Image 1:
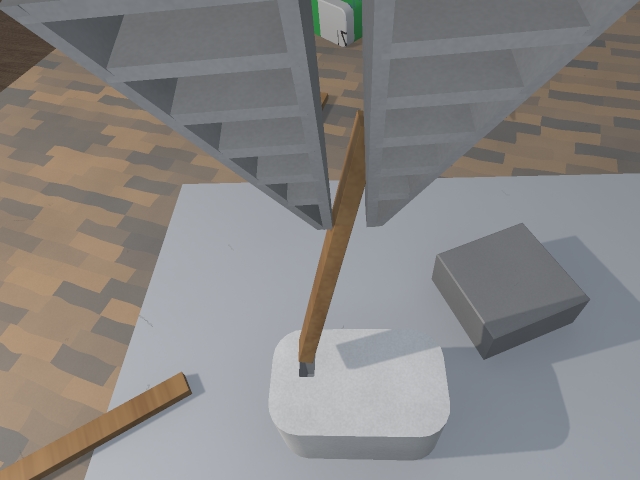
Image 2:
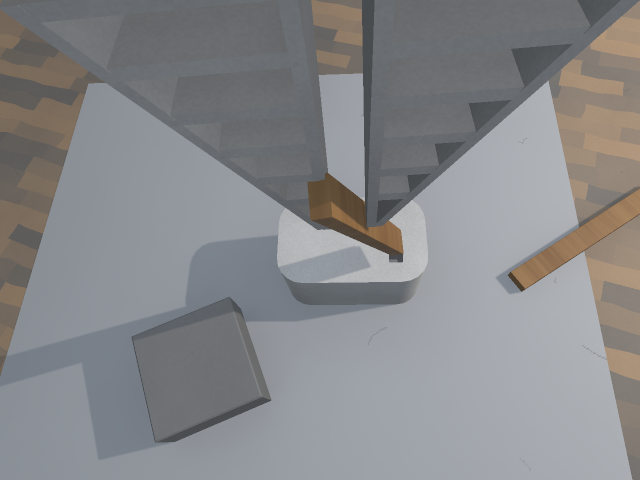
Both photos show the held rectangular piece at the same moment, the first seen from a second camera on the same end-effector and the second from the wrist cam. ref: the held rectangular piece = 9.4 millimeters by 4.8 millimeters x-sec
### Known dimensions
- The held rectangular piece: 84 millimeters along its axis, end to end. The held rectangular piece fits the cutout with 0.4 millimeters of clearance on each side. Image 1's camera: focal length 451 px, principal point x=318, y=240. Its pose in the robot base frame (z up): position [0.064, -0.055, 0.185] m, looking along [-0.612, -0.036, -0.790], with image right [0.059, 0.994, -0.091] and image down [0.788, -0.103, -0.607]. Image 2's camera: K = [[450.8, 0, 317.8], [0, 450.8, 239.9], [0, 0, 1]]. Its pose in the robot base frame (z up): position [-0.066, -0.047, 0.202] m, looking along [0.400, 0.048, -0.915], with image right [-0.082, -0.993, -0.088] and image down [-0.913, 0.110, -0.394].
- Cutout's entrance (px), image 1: x=307, y=362
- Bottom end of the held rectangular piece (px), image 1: x=305, y=351
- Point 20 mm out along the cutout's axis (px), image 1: x=300, y=338
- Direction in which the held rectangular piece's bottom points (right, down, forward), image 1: [-0.19, 0.78, 0.60]
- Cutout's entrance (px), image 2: x=395, y=250
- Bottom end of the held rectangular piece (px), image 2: x=396, y=242
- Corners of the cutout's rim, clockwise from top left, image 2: x=388, y=239, x=401, y=238, x=403, y=262, x=389, y=262
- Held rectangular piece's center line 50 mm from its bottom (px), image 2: x=361, y=222
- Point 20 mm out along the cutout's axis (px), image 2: x=399, y=229
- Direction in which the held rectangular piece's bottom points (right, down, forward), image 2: [0.35, 0.12, 0.93]
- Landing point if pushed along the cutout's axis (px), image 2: x=394, y=251
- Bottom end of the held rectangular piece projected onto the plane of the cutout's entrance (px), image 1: x=308, y=361
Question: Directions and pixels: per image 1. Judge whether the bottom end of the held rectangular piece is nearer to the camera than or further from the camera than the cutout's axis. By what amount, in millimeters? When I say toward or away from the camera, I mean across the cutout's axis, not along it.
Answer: 0 mm
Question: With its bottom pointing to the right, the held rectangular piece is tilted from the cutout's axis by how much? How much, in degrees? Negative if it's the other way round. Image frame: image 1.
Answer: -19
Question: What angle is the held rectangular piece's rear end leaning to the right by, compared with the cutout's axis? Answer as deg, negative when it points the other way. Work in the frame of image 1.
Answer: 19
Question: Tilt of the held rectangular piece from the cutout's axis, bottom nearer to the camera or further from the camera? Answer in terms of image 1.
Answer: Nearer
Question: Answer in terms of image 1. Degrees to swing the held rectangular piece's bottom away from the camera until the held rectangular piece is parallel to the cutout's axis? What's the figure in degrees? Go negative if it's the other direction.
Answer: 10
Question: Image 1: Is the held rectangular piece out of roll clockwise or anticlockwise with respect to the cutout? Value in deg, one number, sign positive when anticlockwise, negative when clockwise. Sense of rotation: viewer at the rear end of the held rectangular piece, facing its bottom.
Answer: 2
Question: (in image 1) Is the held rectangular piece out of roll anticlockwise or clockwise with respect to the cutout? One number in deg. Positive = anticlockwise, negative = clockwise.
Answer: 2
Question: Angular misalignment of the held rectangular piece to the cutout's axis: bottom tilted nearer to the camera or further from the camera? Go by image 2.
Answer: Further
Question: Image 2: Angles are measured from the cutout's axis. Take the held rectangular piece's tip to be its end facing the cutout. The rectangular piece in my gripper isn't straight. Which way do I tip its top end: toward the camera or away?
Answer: Away from the camera.
